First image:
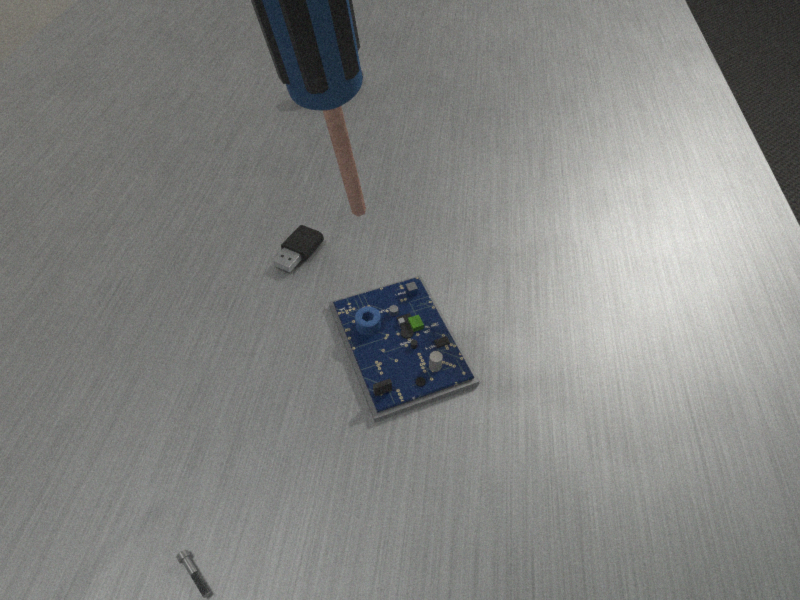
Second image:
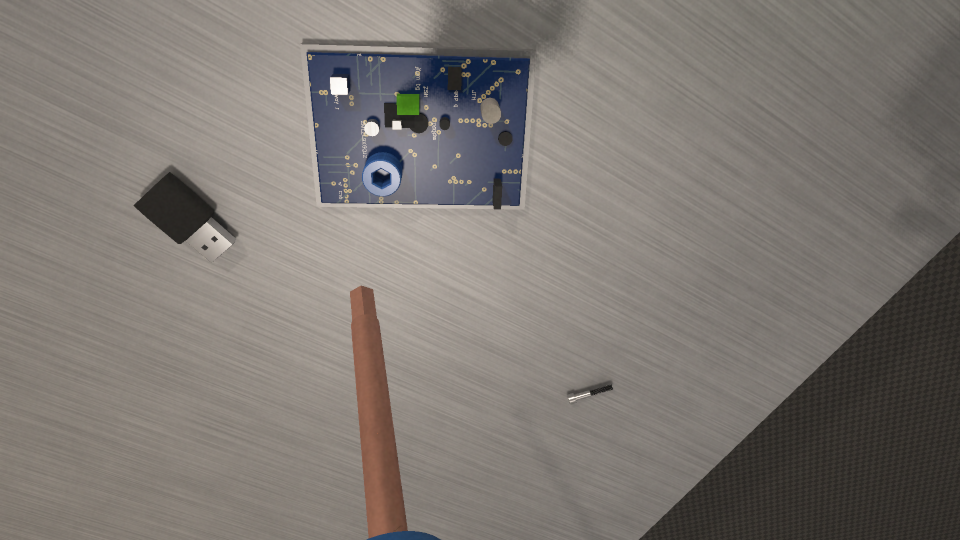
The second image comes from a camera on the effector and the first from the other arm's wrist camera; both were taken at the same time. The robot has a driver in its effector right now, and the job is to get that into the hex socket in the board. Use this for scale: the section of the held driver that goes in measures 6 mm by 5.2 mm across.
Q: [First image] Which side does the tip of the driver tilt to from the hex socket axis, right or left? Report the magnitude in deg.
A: Right, 6°
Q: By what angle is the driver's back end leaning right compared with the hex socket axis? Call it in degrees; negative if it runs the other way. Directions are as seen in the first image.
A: -6
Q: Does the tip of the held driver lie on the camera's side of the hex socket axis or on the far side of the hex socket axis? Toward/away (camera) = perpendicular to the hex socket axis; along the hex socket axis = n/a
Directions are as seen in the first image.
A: Camera's side
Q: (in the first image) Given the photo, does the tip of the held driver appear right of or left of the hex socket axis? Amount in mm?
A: 0 mm
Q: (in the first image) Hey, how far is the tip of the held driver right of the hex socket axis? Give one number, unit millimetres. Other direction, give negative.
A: 0
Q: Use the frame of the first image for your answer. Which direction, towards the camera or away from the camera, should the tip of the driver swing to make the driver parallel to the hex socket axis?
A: Towards
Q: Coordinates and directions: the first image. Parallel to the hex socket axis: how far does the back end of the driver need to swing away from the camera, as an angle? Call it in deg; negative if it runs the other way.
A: 13
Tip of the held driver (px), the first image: (359, 211)
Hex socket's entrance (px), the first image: (367, 316)
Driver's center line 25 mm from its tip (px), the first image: (348, 170)
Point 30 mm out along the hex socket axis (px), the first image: (364, 277)
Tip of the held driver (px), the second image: (361, 294)
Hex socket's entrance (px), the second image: (381, 178)
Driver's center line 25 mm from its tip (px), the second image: (371, 377)
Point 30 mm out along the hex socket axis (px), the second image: (371, 214)
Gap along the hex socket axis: 73 mm
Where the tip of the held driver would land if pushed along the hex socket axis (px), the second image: (389, 181)
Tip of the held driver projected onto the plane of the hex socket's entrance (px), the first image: (367, 320)
